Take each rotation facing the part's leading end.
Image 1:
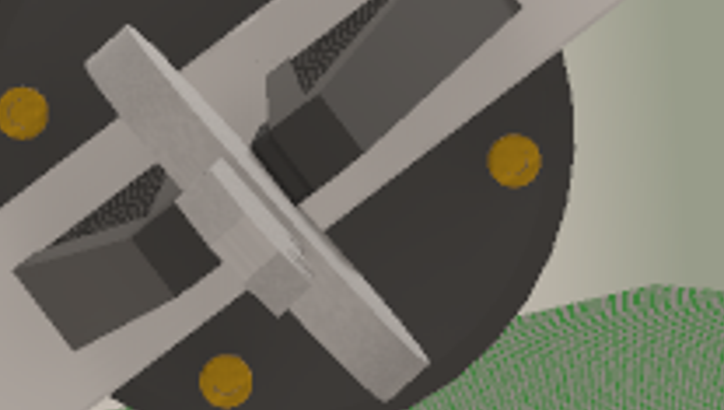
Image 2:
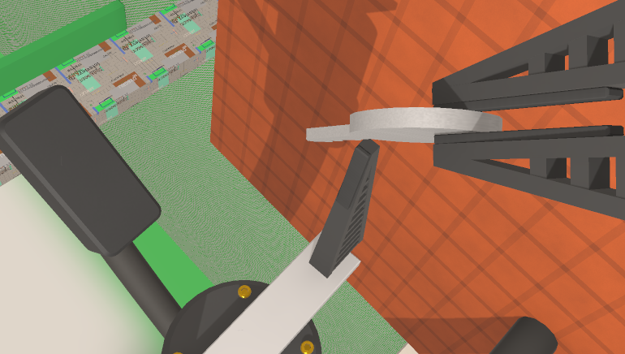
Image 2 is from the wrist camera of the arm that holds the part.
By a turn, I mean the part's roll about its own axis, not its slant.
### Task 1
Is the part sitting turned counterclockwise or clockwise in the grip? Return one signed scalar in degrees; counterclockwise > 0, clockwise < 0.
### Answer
4
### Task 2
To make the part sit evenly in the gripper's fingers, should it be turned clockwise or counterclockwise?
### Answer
clockwise
